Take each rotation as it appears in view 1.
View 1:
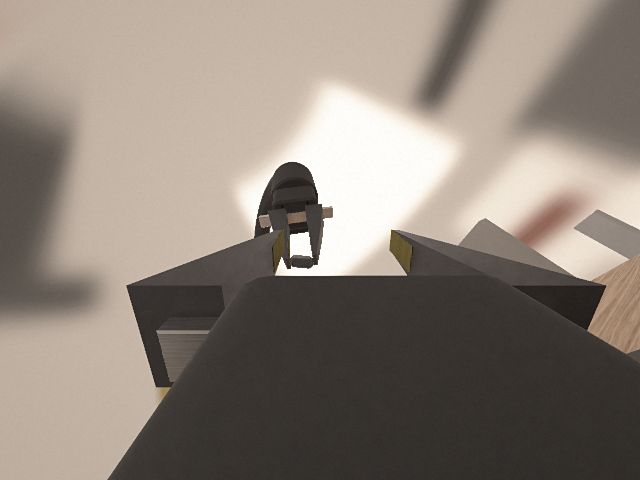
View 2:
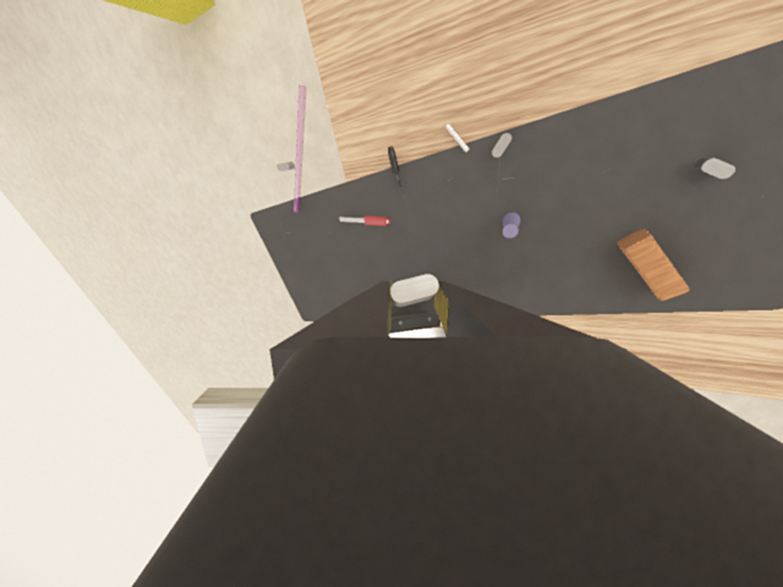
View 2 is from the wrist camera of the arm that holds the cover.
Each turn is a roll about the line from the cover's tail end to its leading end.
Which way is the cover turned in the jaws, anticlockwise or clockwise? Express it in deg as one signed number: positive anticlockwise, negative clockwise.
-14.7

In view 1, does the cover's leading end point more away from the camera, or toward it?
Toward
